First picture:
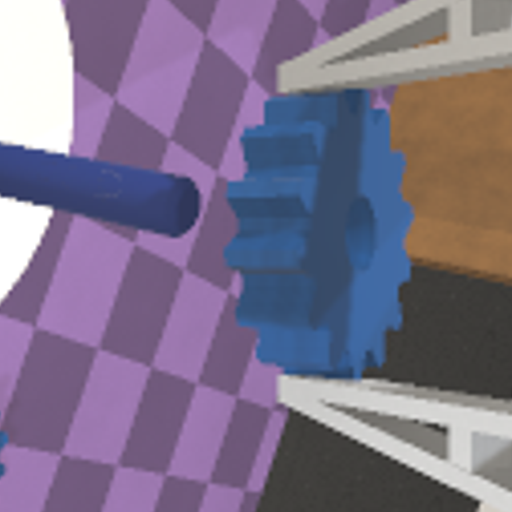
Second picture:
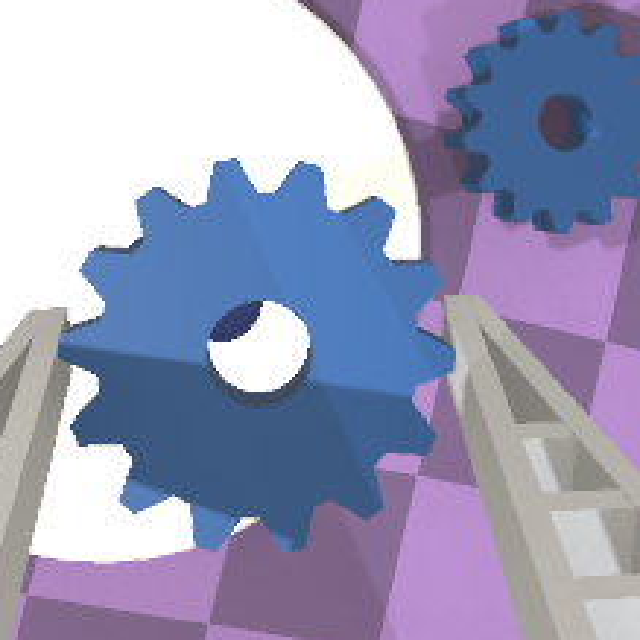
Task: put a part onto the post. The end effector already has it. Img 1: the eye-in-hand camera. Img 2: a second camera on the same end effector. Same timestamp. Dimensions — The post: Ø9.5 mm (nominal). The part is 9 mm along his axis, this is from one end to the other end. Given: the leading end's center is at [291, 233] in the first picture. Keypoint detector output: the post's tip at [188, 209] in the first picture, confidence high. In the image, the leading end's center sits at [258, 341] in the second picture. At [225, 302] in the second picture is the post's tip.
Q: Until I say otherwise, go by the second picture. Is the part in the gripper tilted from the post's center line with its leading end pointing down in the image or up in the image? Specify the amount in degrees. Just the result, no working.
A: 0°
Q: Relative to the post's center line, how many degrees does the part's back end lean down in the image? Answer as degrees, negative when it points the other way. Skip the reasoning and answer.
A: 0
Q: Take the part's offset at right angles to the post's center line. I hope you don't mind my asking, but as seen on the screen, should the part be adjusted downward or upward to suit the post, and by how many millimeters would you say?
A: Upward, 2.3 mm
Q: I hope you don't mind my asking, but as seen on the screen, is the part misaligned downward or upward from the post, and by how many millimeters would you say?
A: Downward, 2.3 mm
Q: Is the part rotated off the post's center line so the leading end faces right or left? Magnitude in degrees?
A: 12° right
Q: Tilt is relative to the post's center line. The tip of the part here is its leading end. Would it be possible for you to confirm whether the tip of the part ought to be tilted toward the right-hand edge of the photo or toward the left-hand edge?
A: It ought to be tilted toward the left-hand edge.
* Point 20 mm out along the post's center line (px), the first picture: [320, 237]
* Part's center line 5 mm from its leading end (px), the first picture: [328, 233]
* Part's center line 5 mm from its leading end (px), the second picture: [259, 348]
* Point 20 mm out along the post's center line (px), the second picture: [263, 322]
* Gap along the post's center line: 17.0 mm
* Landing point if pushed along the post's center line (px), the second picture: [226, 322]
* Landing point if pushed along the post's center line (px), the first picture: [180, 210]
